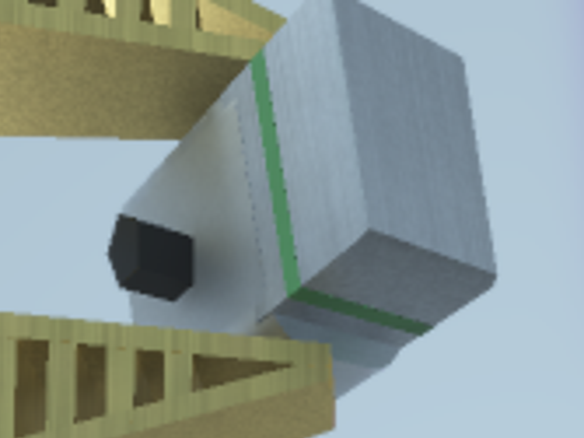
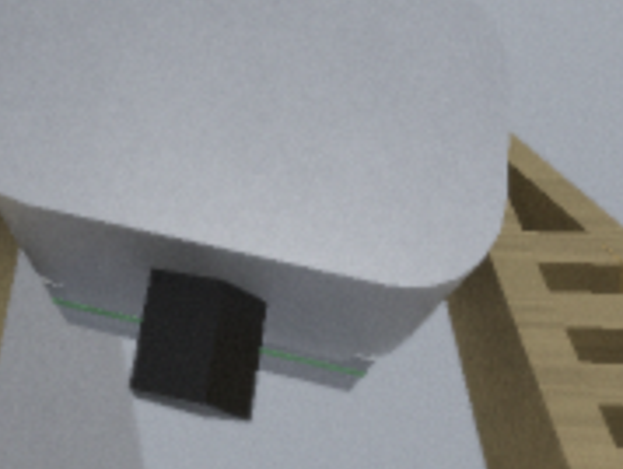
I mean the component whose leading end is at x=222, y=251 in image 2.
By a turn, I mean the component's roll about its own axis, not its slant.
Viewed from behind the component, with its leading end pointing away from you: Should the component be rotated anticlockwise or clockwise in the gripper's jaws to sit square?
Anticlockwise

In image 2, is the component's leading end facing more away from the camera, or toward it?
Away
